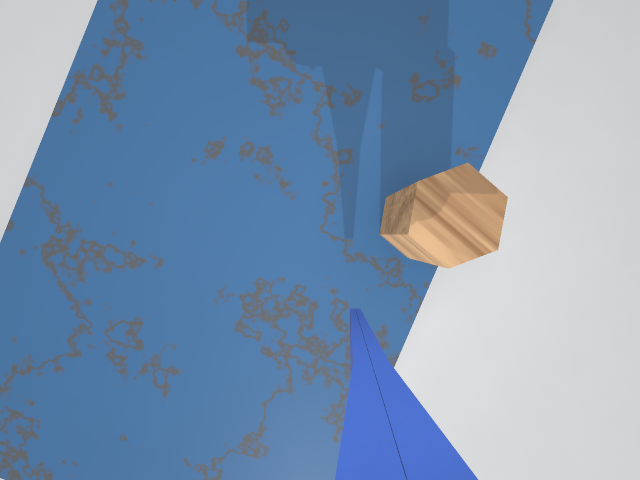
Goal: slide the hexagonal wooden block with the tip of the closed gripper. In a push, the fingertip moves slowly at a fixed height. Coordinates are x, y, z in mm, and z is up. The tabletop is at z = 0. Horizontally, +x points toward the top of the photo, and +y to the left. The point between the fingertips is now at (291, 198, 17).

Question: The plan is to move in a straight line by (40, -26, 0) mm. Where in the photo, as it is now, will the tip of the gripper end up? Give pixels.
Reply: (411, 224)

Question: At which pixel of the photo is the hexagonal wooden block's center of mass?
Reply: (432, 219)

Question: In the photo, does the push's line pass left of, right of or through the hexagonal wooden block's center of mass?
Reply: Left of it

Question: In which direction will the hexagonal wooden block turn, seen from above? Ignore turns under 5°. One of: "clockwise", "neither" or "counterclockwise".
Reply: clockwise
